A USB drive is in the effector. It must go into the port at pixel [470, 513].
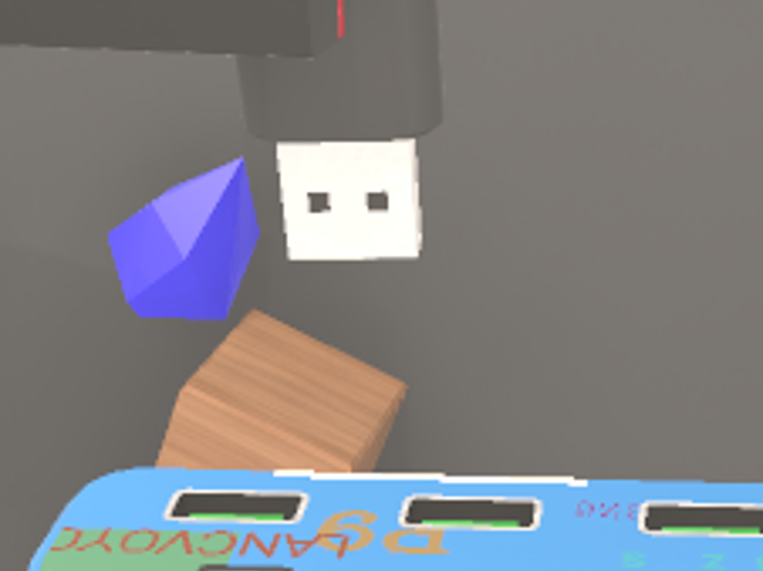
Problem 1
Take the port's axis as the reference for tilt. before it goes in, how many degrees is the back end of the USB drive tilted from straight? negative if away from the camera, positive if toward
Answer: +3°
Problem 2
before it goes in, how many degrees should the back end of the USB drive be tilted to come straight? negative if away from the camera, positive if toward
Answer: -3°
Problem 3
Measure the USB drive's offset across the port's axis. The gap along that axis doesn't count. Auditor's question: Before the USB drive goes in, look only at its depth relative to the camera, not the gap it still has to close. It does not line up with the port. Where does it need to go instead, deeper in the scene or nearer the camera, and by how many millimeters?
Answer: Nearer the camera, 3.1 mm
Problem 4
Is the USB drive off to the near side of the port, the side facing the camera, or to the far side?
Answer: far
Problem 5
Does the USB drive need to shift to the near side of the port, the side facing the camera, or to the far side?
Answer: near
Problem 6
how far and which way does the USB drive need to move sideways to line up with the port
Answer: 9.8 mm right
